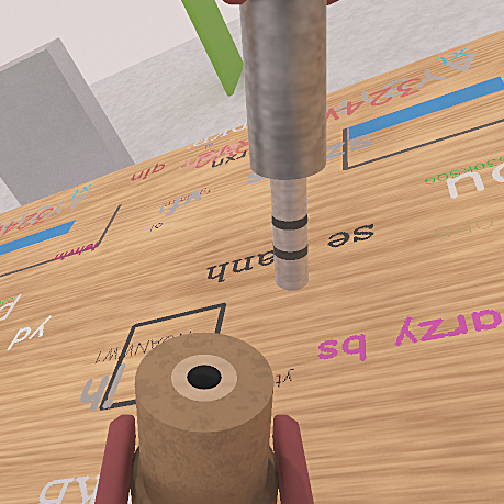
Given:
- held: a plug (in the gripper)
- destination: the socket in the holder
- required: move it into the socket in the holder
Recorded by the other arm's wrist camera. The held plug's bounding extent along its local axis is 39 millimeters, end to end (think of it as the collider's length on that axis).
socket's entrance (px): [204, 377]
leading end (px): [291, 284]
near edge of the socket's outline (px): [202, 389]
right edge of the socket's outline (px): [221, 378]
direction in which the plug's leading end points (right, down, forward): [0.10, 0.87, 0.48]
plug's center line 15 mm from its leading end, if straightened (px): [303, 152]
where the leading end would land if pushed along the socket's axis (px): [284, 371]
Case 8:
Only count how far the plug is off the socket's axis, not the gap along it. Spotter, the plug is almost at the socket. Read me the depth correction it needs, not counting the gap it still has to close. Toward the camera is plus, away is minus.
+1.8 mm
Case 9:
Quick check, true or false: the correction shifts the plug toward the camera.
True
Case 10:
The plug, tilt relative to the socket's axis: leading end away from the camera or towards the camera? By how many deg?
away, 1°
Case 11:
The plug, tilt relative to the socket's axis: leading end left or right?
right
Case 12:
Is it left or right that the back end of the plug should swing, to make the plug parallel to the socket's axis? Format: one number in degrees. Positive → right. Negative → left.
6
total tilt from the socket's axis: 6°
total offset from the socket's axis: 9.3 mm
